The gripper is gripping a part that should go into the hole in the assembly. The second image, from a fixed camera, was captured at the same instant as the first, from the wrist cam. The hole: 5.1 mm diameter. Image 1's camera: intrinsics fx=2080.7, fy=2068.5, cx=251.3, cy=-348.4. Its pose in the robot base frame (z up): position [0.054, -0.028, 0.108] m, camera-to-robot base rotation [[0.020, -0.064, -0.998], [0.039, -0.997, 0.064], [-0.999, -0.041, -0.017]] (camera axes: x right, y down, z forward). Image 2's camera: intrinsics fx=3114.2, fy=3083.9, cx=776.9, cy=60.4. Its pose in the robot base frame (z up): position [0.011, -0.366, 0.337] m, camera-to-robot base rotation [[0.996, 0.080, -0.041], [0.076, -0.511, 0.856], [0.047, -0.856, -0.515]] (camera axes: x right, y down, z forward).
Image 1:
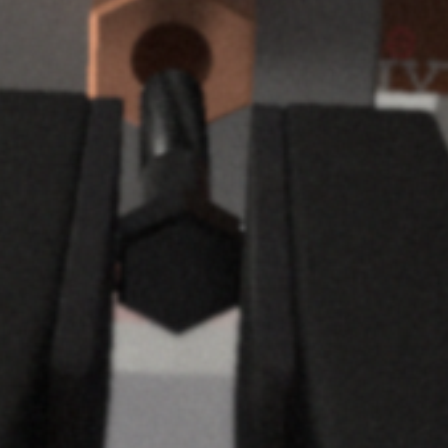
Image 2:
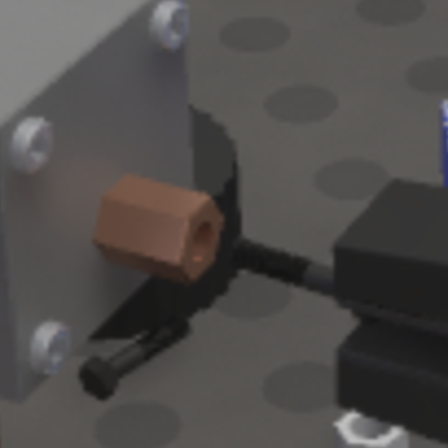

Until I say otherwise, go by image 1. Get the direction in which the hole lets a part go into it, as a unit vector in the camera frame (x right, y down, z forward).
[-0.01, -0.23, 0.97]
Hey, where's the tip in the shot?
(171, 97)
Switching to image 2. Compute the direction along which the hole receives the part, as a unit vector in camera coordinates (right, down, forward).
[-0.93, -0.22, 0.29]
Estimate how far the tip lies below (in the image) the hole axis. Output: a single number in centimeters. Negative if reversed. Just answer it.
0.02
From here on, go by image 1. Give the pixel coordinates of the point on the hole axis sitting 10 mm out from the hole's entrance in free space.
(166, 133)
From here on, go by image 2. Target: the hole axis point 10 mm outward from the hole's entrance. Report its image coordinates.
(271, 259)
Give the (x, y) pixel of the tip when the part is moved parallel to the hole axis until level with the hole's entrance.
(201, 242)
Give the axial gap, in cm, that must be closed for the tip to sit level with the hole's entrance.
0.51 cm
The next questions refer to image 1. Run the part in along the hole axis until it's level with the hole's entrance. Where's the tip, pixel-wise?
(174, 61)
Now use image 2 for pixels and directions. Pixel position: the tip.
(237, 251)
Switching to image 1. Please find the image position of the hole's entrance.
(171, 60)
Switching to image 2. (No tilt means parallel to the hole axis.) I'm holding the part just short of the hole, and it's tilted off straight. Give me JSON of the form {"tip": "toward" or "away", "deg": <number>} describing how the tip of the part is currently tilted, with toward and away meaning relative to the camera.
{"tip": "toward", "deg": 2}
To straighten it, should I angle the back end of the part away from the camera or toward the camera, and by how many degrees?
Toward the camera, 2 degrees
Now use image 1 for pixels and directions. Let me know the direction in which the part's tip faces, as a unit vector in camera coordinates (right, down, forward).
[-0.06, -0.23, 0.97]
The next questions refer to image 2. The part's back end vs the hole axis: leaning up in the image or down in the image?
down
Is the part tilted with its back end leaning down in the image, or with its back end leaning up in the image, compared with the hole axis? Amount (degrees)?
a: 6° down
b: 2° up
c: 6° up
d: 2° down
d
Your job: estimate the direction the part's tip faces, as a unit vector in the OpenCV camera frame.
[-0.93, -0.27, 0.26]
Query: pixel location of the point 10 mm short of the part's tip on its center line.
(307, 274)
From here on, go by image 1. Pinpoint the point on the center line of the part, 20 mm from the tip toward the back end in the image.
(180, 273)
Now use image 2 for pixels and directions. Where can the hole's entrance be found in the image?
(201, 240)
